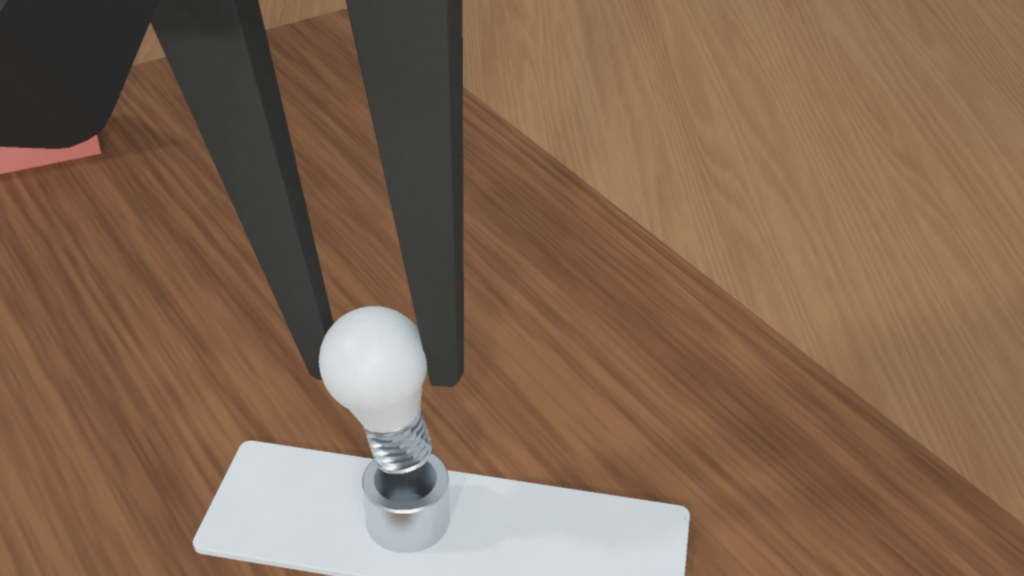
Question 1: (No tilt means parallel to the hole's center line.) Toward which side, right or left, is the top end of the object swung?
left
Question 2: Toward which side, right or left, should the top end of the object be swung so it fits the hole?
right
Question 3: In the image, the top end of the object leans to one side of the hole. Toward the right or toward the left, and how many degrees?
Toward the left, 11°
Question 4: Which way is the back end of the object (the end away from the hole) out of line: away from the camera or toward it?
Away from the camera
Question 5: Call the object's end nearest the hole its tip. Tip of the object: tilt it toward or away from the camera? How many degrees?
Away, 4°
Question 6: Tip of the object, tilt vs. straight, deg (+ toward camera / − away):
4°
